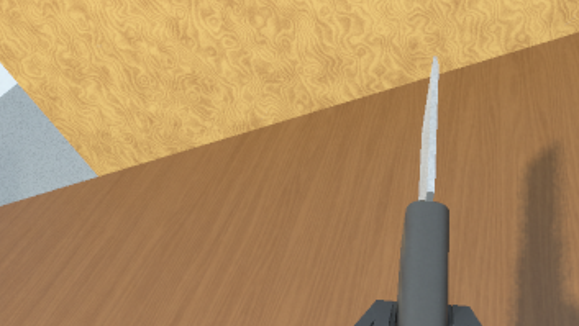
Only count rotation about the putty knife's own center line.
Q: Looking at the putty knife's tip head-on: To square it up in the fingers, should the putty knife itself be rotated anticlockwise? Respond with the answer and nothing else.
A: no
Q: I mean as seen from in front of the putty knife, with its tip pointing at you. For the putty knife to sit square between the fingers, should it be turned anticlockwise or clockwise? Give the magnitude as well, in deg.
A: clockwise, 5°
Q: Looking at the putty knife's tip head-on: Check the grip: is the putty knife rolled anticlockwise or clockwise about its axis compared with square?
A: anticlockwise
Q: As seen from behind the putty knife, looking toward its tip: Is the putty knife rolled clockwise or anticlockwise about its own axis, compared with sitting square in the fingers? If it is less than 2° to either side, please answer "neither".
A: clockwise
